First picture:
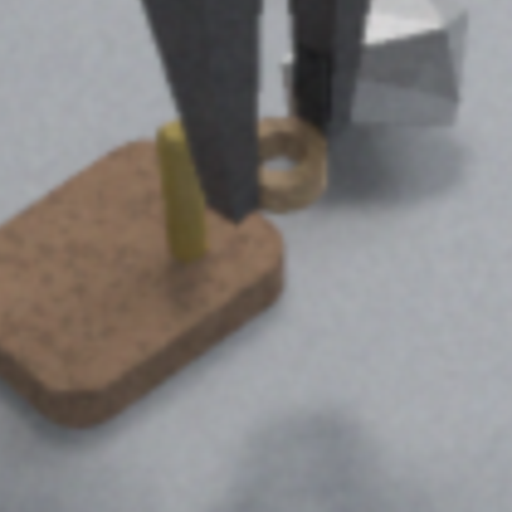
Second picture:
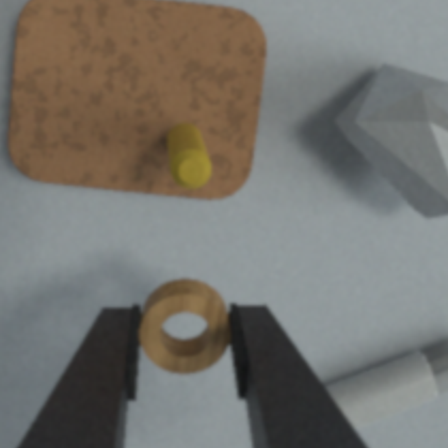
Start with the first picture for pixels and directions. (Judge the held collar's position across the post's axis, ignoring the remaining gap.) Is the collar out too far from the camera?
No
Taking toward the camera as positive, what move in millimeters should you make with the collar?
-21.5 mm
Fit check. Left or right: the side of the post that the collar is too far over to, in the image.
Right
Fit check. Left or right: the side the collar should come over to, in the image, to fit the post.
Left
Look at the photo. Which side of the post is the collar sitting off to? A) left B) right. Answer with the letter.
B
